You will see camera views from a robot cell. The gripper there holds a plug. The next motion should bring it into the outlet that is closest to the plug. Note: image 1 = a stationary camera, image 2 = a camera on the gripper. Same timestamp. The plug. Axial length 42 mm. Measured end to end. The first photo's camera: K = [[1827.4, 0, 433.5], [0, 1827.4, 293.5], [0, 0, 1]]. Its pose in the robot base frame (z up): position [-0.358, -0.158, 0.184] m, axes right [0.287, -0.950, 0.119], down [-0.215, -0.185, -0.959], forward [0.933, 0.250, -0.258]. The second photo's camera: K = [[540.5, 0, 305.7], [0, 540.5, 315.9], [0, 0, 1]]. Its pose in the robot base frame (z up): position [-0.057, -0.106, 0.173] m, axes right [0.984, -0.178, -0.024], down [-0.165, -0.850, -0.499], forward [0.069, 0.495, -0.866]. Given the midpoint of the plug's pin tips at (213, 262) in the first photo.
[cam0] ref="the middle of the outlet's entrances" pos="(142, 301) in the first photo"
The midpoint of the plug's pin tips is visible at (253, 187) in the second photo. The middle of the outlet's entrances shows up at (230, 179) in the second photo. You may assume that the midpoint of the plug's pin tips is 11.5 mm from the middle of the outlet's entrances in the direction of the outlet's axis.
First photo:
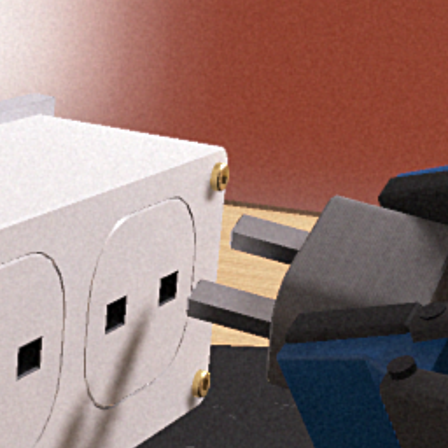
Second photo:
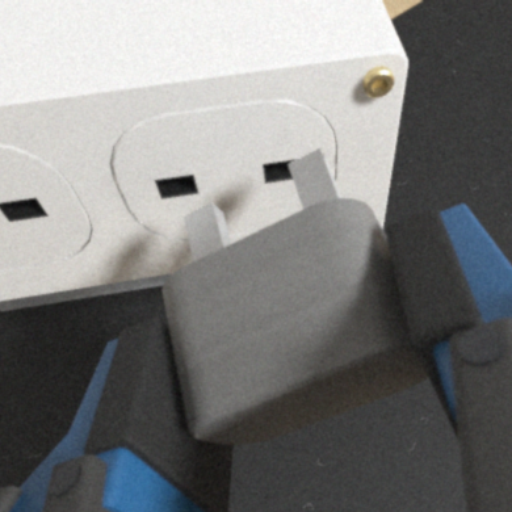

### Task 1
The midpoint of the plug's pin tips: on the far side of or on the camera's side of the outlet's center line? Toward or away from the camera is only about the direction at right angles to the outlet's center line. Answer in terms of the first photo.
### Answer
Far side

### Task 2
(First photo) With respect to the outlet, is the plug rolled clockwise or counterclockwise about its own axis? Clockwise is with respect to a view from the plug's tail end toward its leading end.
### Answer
Counterclockwise

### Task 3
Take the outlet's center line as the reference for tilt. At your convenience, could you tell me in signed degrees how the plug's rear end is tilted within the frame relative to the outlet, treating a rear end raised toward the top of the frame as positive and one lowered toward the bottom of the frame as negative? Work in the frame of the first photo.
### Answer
-4°

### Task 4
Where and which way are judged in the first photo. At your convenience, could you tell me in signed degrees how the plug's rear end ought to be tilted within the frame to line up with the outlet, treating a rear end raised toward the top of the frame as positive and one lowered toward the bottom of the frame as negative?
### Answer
+4°

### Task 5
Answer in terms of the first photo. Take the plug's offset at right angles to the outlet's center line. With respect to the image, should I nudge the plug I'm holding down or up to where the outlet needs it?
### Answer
down

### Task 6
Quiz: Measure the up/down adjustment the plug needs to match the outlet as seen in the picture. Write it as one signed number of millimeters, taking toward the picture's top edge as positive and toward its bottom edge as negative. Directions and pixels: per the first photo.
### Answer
-9.5 mm

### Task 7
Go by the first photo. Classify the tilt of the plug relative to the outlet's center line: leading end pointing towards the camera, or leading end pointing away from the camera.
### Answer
Towards

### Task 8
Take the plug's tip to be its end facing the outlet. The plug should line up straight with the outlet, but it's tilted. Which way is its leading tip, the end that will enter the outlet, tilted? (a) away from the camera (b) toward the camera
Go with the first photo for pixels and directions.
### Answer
b
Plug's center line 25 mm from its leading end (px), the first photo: (343, 298)
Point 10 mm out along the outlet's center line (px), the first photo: (192, 311)
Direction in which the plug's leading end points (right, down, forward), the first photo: [-0.96, -0.26, 0.13]
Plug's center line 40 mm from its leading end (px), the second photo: (313, 390)
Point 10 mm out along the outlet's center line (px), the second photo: (235, 215)
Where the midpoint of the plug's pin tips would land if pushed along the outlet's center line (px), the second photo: (246, 143)
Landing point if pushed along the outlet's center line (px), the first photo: (156, 251)

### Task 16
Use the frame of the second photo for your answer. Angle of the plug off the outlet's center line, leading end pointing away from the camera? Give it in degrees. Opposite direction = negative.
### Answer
-6

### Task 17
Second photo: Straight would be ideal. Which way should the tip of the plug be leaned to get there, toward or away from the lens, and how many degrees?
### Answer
Away from the lens, 6°
